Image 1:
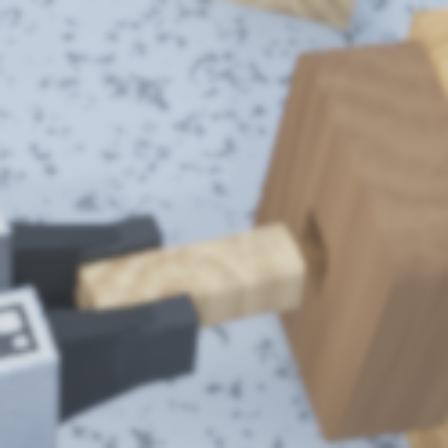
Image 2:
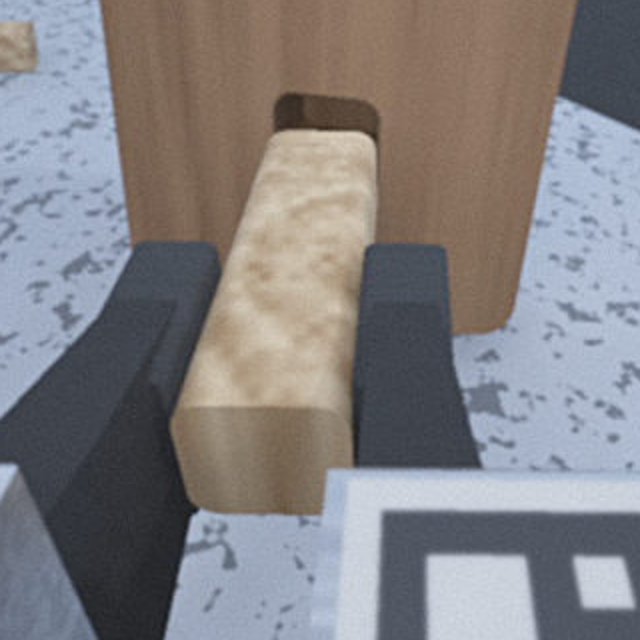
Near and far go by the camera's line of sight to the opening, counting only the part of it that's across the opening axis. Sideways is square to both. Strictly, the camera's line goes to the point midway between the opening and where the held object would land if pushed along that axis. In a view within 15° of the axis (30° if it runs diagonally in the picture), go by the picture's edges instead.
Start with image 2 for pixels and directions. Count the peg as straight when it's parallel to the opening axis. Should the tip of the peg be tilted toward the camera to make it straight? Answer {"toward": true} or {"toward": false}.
{"toward": false}
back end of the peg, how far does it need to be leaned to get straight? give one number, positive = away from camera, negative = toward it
-2°
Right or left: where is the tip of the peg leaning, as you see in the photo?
left
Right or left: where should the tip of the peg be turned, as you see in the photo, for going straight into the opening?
right
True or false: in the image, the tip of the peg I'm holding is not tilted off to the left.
False
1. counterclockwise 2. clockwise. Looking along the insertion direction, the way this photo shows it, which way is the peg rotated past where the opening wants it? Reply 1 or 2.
1
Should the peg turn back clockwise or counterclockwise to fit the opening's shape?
clockwise
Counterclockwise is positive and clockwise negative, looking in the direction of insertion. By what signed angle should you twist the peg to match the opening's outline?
-4°
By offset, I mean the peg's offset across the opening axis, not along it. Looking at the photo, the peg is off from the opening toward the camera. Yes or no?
No
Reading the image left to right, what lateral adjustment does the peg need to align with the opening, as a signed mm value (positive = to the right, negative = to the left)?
-1.3 mm
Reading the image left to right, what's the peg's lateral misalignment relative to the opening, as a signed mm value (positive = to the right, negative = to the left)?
+1.3 mm
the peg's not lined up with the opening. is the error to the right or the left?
to the right
